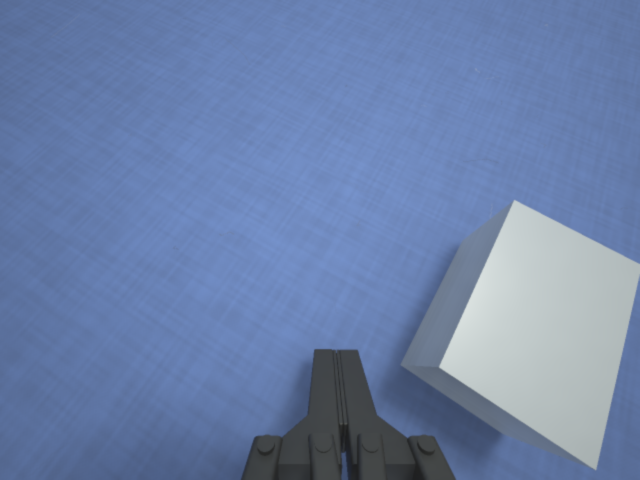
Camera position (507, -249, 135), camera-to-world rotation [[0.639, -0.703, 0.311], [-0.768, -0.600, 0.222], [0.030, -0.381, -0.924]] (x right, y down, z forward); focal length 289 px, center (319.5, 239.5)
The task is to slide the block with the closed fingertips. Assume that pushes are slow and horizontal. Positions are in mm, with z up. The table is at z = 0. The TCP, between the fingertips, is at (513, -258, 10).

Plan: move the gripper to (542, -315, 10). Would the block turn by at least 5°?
Yes

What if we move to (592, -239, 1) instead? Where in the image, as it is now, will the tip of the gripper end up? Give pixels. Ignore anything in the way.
(400, 212)
